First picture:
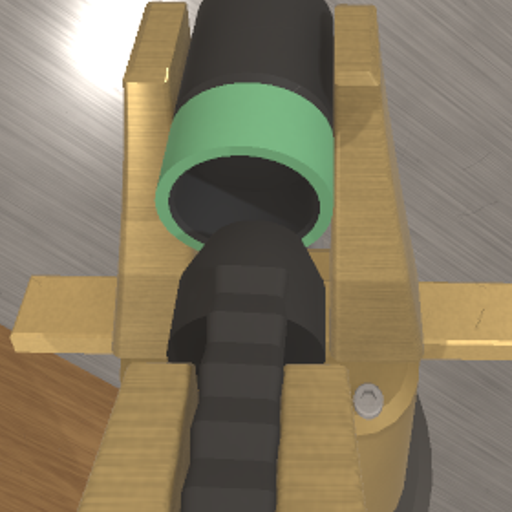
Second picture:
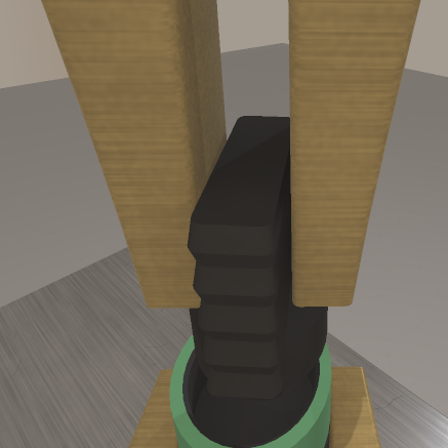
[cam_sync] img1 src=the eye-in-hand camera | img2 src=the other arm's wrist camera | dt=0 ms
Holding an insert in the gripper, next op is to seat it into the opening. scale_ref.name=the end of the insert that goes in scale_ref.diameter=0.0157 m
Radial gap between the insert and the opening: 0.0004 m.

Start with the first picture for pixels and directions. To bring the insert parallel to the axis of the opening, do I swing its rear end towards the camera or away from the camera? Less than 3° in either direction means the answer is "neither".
neither

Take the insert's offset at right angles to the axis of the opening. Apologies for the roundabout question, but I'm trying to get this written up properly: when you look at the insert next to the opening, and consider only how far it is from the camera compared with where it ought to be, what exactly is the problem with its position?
It's too far from the camera

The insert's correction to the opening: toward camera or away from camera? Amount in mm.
Toward camera, 1.0 mm.

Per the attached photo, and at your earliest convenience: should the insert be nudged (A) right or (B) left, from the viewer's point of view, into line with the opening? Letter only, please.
B

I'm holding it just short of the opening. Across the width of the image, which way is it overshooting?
To the right.

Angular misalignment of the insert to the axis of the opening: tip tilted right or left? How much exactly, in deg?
0°
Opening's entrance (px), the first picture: (244, 206)
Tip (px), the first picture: (256, 252)
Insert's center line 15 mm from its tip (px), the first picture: (242, 399)
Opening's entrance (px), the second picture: (252, 369)
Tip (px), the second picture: (263, 353)
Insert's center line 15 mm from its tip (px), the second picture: (258, 262)
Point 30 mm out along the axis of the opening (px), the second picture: (237, 182)
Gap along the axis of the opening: 4.9 mm
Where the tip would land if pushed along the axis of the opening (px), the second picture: (265, 378)
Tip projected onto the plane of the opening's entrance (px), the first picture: (259, 213)

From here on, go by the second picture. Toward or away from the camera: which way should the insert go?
Away from the camera

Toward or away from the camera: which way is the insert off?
Toward the camera
